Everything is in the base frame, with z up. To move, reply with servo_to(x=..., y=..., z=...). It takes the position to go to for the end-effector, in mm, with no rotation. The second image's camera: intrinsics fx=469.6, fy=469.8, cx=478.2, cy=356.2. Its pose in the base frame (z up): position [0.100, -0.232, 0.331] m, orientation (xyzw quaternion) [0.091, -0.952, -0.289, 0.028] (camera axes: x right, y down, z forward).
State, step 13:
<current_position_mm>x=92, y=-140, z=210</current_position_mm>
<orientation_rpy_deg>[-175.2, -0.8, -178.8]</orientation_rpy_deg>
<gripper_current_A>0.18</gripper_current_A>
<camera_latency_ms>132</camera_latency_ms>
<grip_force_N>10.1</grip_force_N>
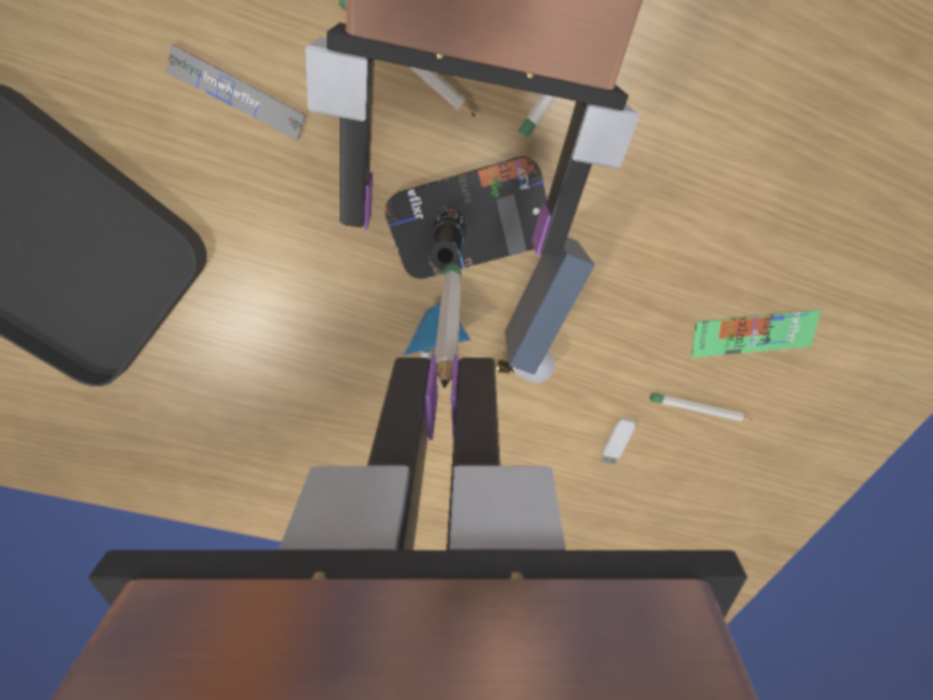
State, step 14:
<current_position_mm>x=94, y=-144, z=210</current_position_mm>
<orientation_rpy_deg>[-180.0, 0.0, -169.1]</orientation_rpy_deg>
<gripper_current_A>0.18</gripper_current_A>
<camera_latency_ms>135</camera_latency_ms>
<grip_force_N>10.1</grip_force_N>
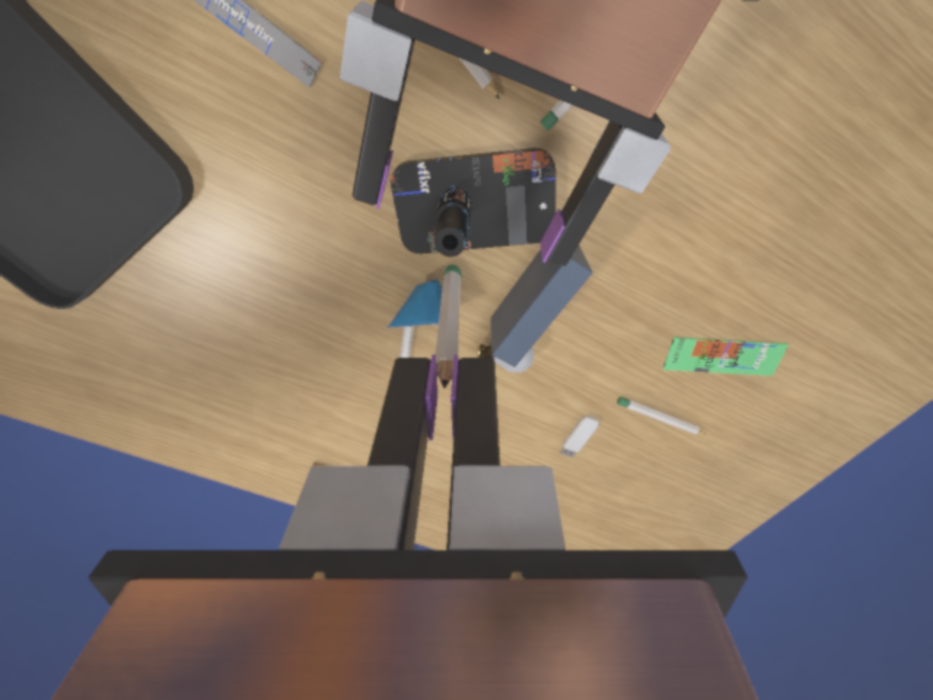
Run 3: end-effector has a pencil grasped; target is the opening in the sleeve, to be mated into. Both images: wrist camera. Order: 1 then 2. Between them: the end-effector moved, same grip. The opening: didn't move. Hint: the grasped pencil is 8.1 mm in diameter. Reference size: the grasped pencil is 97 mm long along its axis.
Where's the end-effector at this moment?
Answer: x=94, y=-144, z=210
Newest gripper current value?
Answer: 0.18 A
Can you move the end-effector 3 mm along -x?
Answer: servo_to(x=91, y=-144, z=210)
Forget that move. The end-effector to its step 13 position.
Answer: servo_to(x=92, y=-140, z=210)
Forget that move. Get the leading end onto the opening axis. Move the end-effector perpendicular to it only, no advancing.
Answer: servo_to(x=97, y=-144, z=210)
